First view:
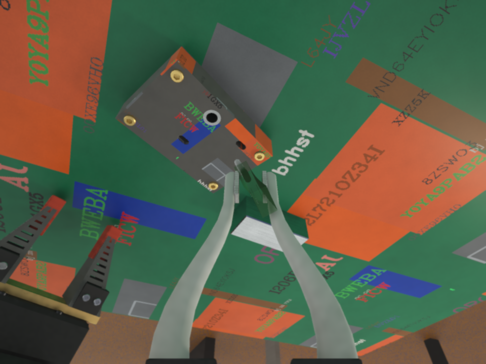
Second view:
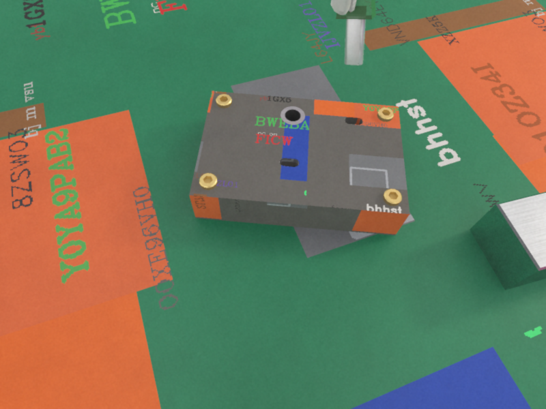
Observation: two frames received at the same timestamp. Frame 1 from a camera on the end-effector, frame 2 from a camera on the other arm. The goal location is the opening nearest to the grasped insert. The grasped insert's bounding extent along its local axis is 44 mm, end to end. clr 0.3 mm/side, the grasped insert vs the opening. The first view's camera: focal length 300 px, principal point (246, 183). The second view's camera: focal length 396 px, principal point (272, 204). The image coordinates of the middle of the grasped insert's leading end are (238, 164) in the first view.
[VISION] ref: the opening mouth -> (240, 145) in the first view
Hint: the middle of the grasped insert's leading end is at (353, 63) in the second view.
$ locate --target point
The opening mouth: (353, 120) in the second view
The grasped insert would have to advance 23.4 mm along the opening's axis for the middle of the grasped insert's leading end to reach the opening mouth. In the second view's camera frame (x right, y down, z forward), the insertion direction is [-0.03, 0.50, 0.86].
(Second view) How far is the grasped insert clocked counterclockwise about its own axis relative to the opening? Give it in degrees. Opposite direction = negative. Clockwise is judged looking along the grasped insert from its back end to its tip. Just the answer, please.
-18
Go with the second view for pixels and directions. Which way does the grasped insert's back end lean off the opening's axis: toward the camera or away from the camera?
away
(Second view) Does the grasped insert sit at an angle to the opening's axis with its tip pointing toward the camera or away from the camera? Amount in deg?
23° toward
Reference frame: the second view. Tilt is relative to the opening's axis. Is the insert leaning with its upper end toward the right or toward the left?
Its upper end is leaning toward the left.
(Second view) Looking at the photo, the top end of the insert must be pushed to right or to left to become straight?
right
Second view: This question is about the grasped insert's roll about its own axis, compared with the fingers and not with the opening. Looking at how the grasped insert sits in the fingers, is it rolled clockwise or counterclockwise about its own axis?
counterclockwise
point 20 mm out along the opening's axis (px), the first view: (240, 168)
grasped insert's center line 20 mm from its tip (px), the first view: (248, 178)
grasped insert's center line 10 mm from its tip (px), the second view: (355, 31)
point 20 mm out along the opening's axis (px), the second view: (366, 79)
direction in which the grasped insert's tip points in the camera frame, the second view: [0.06, 0.82, 0.57]
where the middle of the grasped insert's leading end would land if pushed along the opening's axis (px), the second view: (340, 113)
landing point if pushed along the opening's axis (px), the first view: (239, 137)
